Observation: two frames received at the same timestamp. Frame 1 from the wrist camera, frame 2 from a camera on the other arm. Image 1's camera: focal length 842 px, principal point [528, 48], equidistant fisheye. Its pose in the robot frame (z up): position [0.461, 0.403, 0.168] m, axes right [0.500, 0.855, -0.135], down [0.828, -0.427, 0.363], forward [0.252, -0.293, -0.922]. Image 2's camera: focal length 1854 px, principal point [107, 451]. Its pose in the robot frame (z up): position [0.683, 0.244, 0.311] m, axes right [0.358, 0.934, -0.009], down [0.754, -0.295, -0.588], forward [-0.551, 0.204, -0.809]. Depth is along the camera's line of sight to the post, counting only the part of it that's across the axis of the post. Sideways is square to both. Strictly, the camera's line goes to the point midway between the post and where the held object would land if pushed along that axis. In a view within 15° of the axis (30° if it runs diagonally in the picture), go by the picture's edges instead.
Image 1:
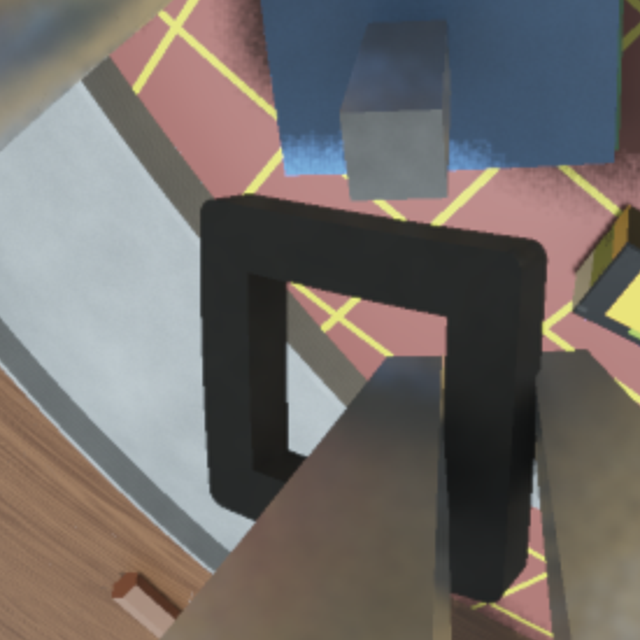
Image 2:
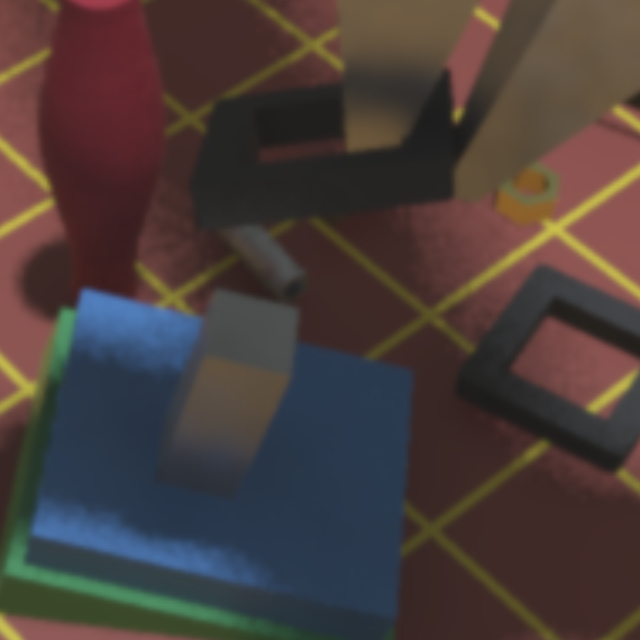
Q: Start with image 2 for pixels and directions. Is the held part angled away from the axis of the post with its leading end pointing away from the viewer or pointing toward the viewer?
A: Toward
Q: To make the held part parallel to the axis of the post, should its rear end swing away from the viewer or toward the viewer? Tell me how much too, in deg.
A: Toward, 19 deg
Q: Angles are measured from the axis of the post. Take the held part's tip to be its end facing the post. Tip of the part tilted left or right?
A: Right
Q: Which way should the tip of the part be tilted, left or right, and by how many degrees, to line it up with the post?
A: Left, 29 degrees
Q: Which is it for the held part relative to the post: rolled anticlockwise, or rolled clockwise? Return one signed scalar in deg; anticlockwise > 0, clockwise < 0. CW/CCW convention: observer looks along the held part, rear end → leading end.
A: -1
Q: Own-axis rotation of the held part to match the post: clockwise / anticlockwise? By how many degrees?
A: Anticlockwise, 1 deg
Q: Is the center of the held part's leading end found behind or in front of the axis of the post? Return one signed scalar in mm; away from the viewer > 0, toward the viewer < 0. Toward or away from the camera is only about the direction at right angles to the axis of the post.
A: -3.1
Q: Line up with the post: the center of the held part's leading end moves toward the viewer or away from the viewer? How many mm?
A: Away, 3.1 mm
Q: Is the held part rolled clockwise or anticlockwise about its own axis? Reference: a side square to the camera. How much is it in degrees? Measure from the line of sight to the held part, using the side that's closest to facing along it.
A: Clockwise, 6 deg
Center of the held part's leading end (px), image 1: [374, 384]
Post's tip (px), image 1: [394, 156]
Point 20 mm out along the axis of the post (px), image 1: [383, 228]
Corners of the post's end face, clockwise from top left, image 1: [339, 113], [441, 109], [447, 198], [350, 201]
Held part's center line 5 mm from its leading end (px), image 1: [349, 398]
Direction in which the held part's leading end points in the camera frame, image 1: [0.37, 0.04, 0.93]
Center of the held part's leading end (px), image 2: [330, 167]
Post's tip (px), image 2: [252, 331]
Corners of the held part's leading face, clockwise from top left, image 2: [222, 138], [455, 107], [455, 201], [194, 233]
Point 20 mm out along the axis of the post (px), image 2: [283, 259]
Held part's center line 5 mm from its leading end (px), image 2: [325, 137]
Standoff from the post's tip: 46.3 mm
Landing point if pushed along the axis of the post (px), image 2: [253, 346]
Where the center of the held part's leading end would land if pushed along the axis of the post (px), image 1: [399, 175]
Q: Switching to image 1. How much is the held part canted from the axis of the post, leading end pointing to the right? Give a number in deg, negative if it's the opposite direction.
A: 29
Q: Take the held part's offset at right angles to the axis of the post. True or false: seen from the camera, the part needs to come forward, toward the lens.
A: True
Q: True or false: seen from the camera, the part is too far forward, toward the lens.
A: False
